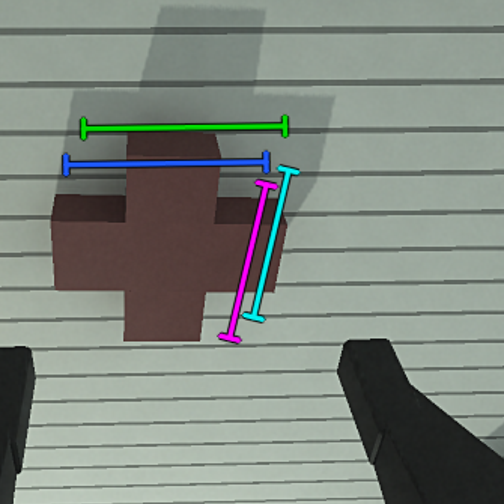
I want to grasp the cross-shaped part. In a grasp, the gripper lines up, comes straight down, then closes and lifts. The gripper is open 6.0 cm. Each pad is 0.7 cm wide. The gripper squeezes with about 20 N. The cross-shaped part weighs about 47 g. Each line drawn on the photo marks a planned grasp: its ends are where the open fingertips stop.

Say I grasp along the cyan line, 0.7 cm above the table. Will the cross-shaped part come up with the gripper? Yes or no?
Yes
